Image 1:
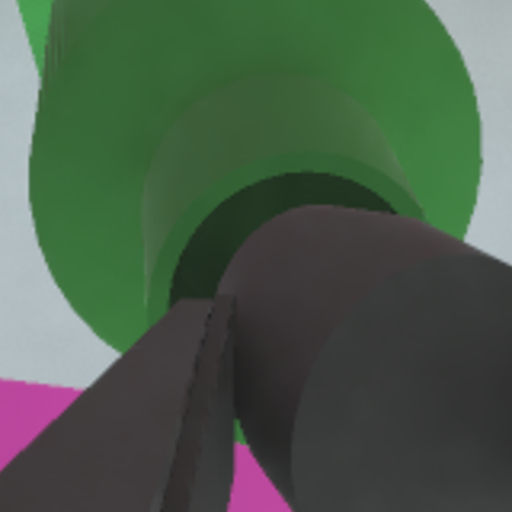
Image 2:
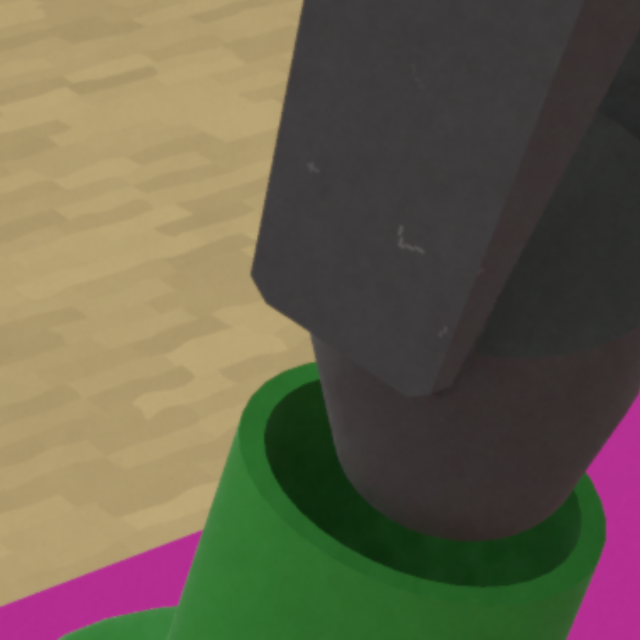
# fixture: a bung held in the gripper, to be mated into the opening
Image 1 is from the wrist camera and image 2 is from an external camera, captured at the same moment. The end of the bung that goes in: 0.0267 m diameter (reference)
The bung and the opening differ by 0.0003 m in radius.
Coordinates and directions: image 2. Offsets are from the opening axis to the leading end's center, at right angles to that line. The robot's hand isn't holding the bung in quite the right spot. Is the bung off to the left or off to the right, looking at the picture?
It's off to the right.
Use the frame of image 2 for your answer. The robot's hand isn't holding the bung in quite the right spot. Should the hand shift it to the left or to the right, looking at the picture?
It should shift it to the left.
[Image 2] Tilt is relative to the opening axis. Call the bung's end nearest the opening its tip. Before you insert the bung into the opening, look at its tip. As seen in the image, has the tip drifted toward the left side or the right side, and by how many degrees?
The right side, 6 degrees
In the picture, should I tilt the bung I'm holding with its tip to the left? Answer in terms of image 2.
Yes
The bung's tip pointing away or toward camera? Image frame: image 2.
away
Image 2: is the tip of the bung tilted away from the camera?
yes
